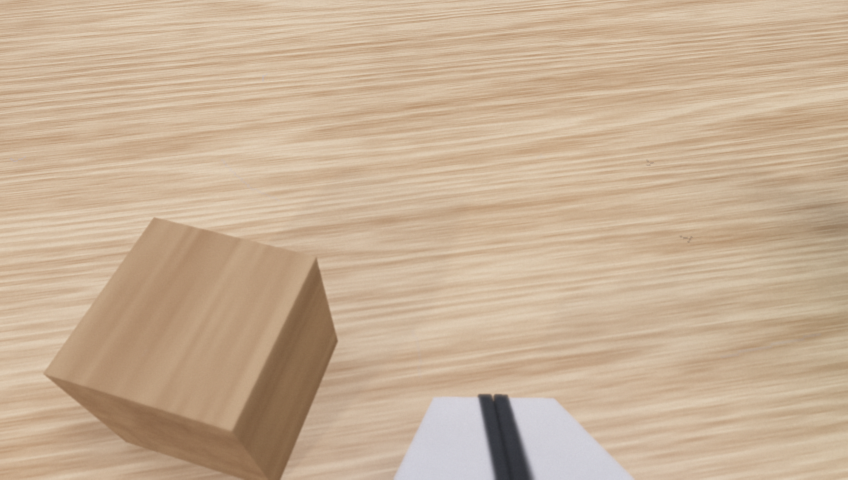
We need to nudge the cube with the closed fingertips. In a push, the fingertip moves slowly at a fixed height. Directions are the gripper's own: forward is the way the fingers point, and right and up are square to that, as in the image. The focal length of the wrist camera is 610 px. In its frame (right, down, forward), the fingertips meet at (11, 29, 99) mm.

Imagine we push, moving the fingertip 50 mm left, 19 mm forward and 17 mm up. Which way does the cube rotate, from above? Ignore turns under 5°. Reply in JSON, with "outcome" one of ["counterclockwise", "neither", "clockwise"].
{"outcome": "counterclockwise"}
